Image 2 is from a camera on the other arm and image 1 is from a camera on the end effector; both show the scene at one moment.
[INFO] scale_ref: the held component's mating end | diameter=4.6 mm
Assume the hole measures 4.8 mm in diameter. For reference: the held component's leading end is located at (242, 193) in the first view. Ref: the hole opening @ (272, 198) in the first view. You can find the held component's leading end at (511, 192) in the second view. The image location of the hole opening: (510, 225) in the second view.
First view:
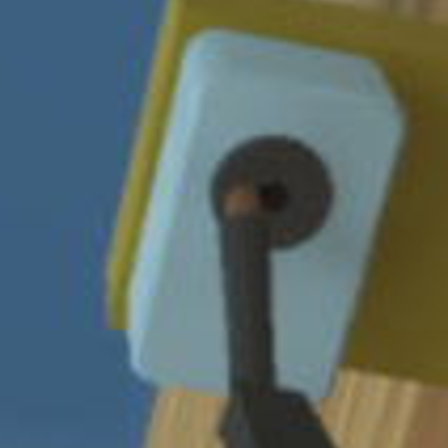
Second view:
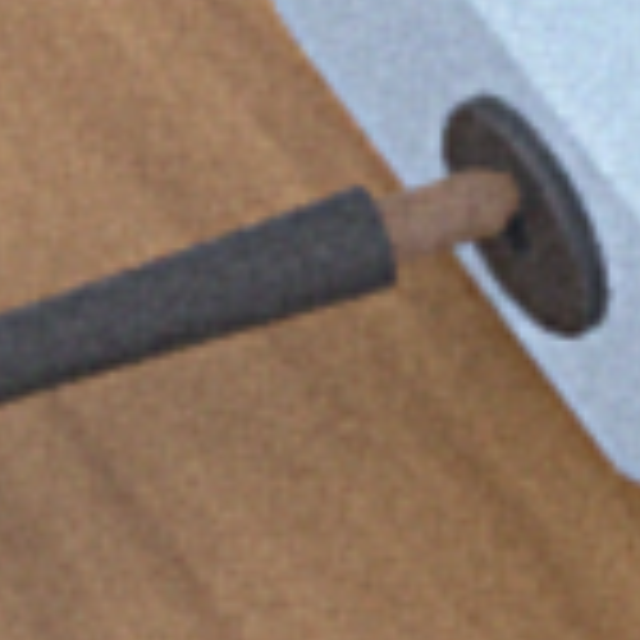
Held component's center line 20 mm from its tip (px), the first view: (247, 281)
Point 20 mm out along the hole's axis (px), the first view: (290, 265)
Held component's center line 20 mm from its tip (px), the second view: (230, 284)
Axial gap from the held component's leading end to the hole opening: 0.4 mm
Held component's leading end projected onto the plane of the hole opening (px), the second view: (516, 190)
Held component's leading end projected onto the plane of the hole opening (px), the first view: (241, 192)

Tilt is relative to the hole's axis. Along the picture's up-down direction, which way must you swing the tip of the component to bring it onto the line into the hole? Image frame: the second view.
Upward

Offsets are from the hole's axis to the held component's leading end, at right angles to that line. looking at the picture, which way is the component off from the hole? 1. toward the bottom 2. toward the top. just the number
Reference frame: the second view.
2

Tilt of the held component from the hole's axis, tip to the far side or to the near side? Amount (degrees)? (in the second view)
2.8° to the near side

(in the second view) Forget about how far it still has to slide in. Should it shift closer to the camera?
No

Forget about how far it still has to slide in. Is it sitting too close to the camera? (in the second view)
Yes
